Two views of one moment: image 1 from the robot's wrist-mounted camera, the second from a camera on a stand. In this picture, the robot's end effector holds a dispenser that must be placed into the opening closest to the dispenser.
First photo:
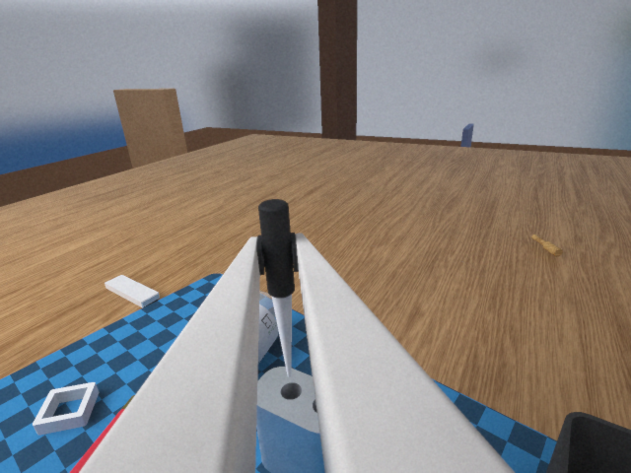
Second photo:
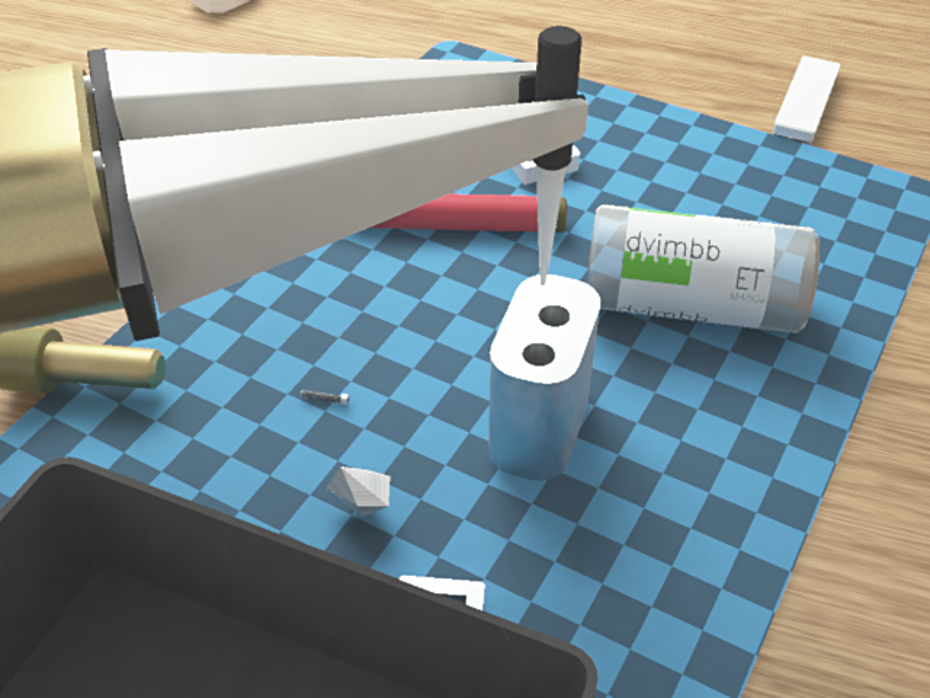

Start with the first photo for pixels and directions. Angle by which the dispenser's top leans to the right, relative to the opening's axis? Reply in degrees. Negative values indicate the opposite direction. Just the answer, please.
0

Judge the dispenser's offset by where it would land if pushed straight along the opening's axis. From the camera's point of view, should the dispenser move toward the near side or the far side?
Toward the far side.
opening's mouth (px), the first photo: (291, 391)
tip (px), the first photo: (289, 375)
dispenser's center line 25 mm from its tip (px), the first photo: (285, 335)
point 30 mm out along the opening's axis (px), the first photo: (286, 345)
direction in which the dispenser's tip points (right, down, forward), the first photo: [0.04, 0.90, 0.43]
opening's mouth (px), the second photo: (554, 315)
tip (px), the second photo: (542, 284)
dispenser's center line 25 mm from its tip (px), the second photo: (547, 224)
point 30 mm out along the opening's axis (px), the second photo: (559, 247)
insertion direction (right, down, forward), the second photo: [0.00, 0.69, 0.72]
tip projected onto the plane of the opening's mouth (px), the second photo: (540, 318)
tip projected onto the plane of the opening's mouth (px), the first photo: (291, 398)

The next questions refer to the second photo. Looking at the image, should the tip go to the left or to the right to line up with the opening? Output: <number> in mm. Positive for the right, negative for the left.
+4.6

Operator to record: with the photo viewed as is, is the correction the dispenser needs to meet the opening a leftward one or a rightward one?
Rightward
